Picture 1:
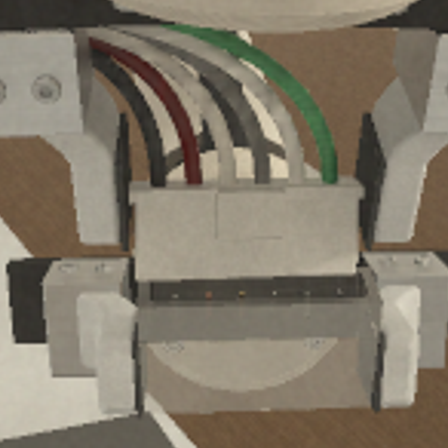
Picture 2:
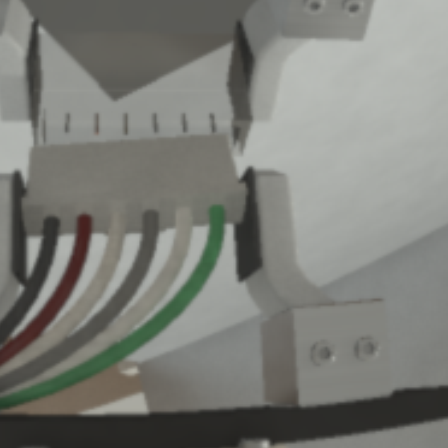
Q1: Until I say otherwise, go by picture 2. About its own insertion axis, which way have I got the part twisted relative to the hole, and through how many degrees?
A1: Counterclockwise, through 4 degrees.

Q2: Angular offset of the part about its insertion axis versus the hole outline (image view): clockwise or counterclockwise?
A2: counterclockwise

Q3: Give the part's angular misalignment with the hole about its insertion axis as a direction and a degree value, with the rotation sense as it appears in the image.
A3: anticlockwise 4 deg

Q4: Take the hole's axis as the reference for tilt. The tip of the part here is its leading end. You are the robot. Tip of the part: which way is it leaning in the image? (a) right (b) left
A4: b

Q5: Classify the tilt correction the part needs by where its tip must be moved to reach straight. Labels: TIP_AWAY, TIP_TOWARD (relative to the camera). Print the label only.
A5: TIP_TOWARD

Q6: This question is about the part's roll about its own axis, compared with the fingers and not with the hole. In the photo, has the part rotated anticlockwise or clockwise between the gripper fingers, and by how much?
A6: It has rotated 4° anticlockwise between the fingers.

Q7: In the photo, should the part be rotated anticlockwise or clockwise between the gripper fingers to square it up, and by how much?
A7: It should be rotated 4° clockwise between the fingers.

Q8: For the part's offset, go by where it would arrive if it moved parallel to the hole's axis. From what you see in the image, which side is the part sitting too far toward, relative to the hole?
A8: The left
